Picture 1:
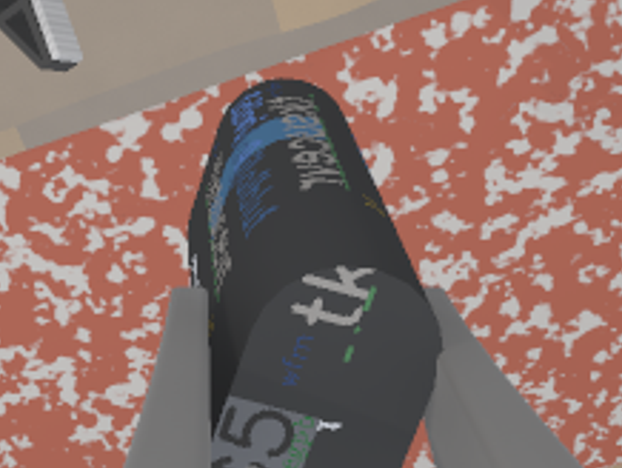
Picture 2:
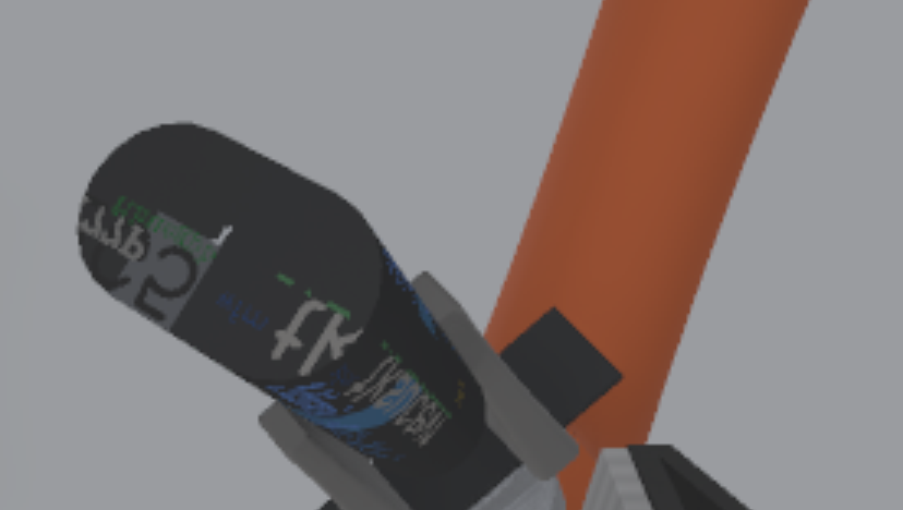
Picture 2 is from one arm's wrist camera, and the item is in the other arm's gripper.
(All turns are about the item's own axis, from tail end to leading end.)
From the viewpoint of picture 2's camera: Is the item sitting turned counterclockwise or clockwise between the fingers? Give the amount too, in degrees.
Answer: 17° counterclockwise
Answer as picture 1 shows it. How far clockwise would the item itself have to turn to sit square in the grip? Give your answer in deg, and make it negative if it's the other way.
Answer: -17
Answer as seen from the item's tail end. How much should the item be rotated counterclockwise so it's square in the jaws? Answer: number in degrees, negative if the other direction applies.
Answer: 17
